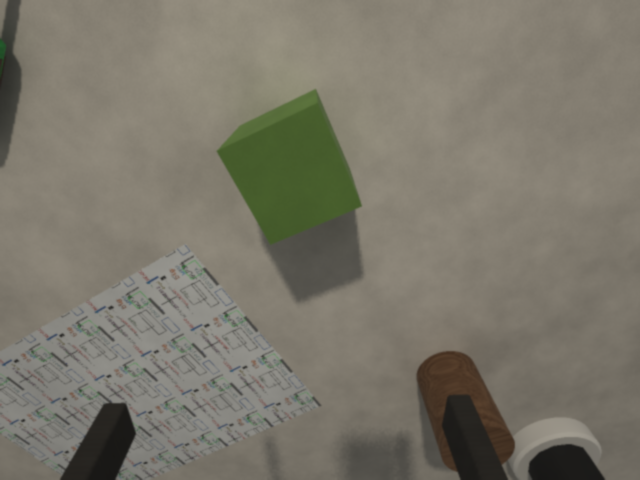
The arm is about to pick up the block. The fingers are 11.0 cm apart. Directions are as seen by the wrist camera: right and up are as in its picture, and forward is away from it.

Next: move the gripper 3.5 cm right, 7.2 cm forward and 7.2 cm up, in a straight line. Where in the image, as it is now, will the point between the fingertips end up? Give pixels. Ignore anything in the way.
(364, 220)

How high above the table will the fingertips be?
7.9 cm

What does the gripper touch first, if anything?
Nothing

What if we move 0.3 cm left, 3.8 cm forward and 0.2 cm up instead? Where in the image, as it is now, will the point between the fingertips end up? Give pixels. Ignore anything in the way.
(288, 372)

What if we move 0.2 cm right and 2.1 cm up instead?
(294, 355)

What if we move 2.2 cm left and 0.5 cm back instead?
(222, 421)

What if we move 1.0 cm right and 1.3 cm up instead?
(317, 378)

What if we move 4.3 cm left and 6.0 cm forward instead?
(214, 361)

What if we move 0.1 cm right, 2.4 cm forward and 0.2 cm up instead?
(296, 383)

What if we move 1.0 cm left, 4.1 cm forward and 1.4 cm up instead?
(275, 343)
